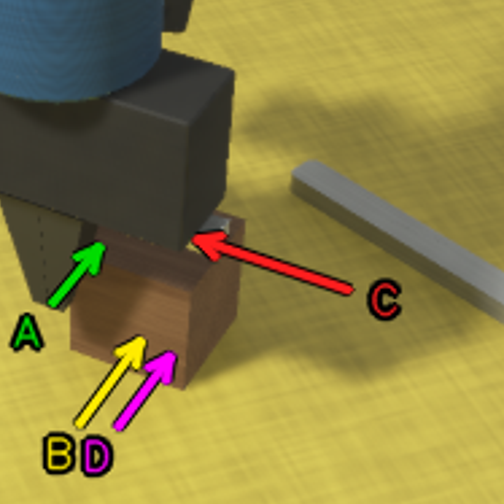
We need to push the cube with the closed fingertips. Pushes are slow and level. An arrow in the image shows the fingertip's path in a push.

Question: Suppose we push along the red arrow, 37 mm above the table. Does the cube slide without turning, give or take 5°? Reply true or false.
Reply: false
